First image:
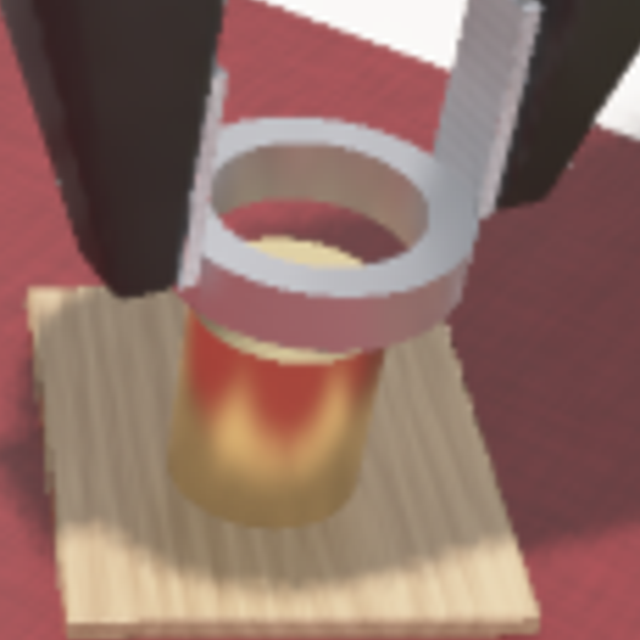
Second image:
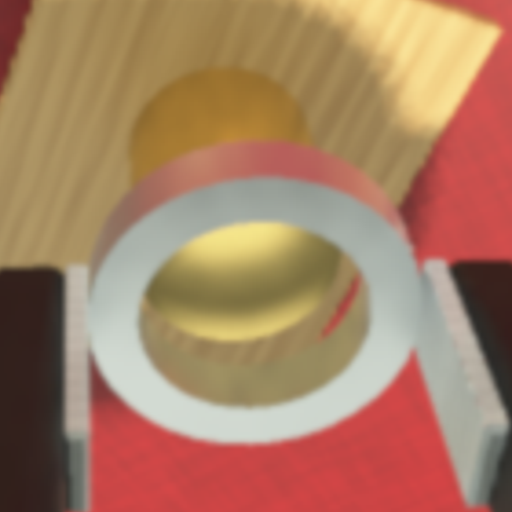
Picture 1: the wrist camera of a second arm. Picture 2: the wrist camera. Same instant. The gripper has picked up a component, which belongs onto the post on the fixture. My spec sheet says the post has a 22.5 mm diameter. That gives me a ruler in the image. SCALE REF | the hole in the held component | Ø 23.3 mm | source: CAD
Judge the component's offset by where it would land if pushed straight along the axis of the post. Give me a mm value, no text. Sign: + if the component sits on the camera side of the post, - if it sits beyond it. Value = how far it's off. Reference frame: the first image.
1.8
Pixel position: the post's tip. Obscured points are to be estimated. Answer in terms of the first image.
(291, 299)
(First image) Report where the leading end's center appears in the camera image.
(307, 260)
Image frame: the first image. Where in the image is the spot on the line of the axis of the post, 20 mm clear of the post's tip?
(319, 140)
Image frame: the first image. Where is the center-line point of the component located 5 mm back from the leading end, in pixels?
(315, 220)
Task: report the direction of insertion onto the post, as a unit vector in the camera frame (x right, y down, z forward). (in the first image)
[-0.02, 0.69, 0.72]
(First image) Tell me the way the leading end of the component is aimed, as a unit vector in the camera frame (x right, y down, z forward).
[-0.04, 0.70, 0.71]
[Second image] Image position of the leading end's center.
(248, 279)
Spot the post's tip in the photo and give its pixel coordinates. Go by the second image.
(238, 259)
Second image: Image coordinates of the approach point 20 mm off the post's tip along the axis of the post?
(258, 377)
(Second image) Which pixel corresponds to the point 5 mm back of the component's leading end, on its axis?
(252, 307)
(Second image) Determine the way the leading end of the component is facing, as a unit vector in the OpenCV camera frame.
[0.00, -0.62, 0.79]
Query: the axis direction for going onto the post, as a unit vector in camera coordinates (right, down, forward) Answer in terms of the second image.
[-0.02, -0.61, 0.79]
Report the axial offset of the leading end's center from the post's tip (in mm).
6.6 mm
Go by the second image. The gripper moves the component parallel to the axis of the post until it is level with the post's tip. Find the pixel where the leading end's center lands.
(241, 243)
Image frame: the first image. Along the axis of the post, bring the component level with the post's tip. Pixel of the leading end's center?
(298, 310)
